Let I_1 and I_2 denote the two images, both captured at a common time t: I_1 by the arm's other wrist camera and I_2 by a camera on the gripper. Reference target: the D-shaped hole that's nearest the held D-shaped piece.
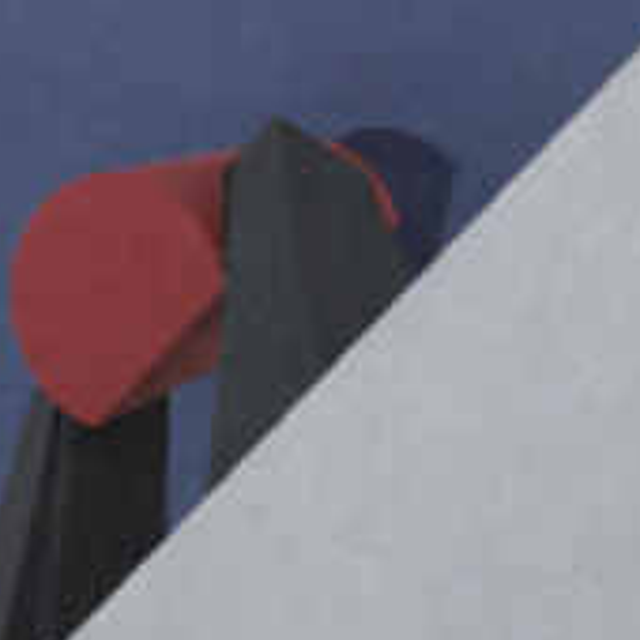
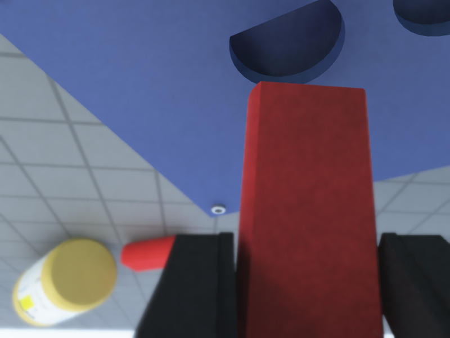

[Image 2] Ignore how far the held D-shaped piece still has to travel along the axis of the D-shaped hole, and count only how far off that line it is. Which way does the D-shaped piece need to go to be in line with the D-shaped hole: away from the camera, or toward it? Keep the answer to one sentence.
It needs to go toward the camera.
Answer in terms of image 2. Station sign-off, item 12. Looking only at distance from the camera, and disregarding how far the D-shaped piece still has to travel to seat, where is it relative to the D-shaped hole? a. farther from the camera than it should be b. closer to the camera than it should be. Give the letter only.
a
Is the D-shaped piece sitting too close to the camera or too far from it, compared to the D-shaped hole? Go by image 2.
Too far
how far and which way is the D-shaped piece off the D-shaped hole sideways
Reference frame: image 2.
1 mm right
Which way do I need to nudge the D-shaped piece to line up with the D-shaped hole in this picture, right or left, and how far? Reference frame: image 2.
Left, 1 mm
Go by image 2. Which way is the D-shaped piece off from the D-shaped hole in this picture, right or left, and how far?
Right, 1 mm
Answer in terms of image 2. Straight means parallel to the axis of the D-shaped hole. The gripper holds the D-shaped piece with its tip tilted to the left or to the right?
The tip is tilted to the right.
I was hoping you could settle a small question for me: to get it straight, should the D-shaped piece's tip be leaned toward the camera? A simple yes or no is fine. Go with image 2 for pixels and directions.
No
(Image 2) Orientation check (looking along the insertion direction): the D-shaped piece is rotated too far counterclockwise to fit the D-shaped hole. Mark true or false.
False
